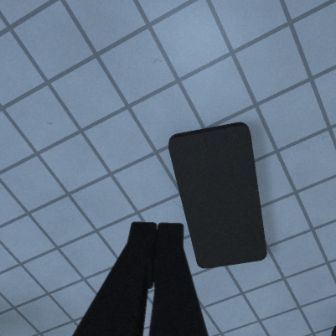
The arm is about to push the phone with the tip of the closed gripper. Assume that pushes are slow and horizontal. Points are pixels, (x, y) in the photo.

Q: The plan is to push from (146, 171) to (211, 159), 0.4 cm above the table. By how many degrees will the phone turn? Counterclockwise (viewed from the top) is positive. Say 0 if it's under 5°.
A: -27
